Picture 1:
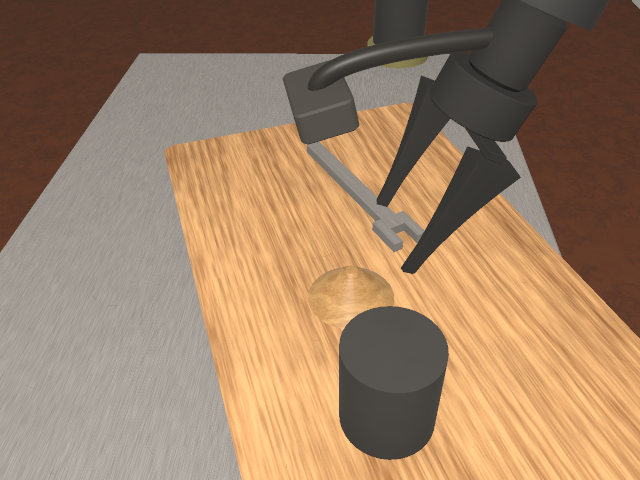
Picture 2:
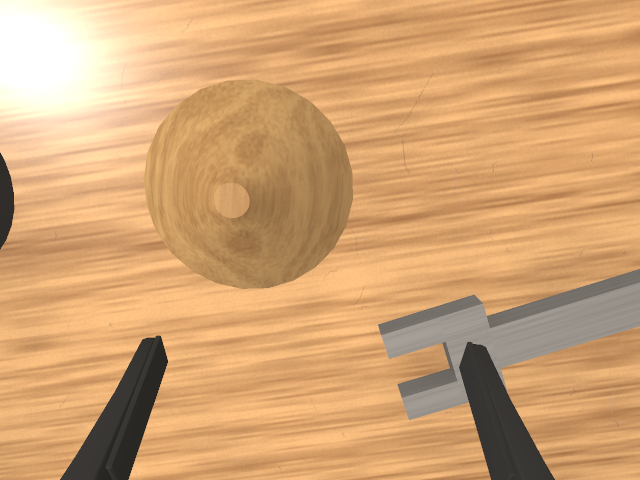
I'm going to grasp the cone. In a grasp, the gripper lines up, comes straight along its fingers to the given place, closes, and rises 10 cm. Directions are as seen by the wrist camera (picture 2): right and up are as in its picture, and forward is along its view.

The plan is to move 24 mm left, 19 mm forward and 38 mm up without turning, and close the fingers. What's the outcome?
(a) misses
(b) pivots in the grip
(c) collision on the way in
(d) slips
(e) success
d

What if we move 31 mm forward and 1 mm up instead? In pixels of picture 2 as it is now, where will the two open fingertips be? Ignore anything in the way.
[195, 325] and [434, 330]

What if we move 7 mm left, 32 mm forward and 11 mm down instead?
[177, 359] and [414, 364]

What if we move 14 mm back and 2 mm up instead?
[146, 353] and [480, 359]
